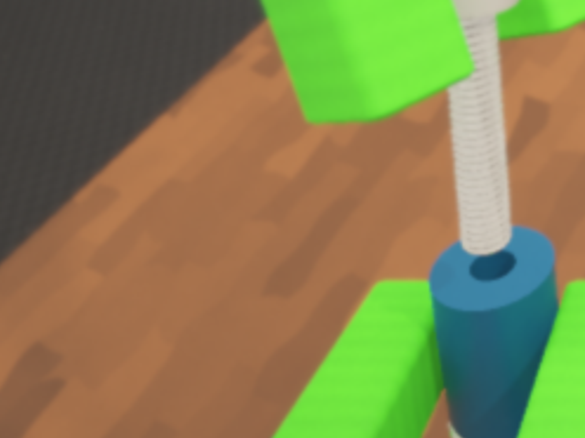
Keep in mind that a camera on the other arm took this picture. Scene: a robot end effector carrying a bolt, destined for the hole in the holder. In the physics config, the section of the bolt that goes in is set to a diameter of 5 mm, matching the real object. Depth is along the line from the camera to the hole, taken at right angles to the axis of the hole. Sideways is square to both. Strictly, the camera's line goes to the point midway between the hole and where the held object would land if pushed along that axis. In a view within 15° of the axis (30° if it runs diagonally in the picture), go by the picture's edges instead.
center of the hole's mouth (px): (492, 265)
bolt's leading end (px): (486, 240)
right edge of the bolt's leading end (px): (510, 235)
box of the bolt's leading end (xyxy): [462, 225, 510, 255]
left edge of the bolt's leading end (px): (462, 245)
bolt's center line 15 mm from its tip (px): (476, 113)
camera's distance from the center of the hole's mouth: 10.4 cm
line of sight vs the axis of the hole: 52°

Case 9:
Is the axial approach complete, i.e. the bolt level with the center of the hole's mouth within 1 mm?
no
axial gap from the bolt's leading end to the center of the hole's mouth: 10.2 mm
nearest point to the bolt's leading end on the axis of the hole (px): (484, 192)
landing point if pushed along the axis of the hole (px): (495, 318)

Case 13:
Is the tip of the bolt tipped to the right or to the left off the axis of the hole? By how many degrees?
left, 2°

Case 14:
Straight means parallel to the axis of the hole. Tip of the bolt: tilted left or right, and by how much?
Left by 2°

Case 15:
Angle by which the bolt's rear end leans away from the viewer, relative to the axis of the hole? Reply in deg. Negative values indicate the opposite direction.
0

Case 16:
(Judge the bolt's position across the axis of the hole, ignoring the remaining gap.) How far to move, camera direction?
8.7 mm away from the camera.
